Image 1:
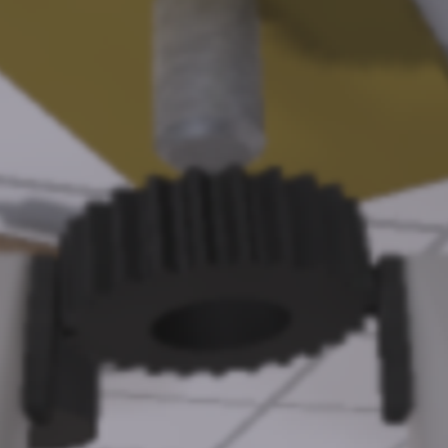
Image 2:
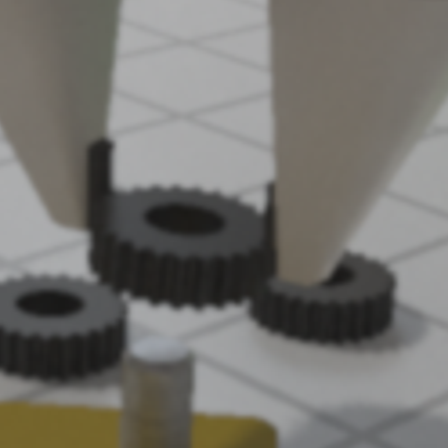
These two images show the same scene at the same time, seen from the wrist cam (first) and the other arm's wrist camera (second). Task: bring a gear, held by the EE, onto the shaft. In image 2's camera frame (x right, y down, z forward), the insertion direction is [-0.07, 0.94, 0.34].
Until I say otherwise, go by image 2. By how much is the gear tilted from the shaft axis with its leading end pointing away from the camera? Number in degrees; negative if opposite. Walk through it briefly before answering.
Leading end at (178, 271)
10 mm back along its center line: (185, 210)
If it were straight, that would be at (182, 209)
The difference has a component of 0.7 px nearer to the camera
At about 2.44 px/mm, that's 0.7 / 2.44 = 0.3 mm
Its back end leans asin(0.3 / 10) = 2° that way, so its leading end points further from the camera
=> 2
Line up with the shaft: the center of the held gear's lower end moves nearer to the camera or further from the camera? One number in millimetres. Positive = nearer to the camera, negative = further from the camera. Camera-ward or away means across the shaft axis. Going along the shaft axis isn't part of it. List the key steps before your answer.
Image 2: leading end at (178, 271), shaft at (159, 349)
Image 1: leading end at (212, 238), shaft at (210, 156)
Let g be the gap along the axis, d the offset away from image 2's camera, and s the offset to the right in image 2
s ≈ 2.2 mm
In image 2 it looks 11.8 mm out along the axis: 0.9 g + 0.43 d = 11.8
In image 1 it looks 7.4 mm out along the axis: 0.87 g - 0.43 d - 0.23 s = 7.4
Solving: g = 11.1 mm, d = 4.1 mm
=> 4.1
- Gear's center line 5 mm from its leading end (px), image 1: (217, 289)
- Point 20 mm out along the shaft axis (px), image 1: (215, 349)
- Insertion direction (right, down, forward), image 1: [-0.02, -0.81, 0.59]
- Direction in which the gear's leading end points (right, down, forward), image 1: [-0.09, -0.80, 0.59]
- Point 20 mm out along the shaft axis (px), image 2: (166, 225)
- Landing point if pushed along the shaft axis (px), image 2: (175, 338)
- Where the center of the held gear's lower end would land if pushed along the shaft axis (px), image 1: (209, 132)
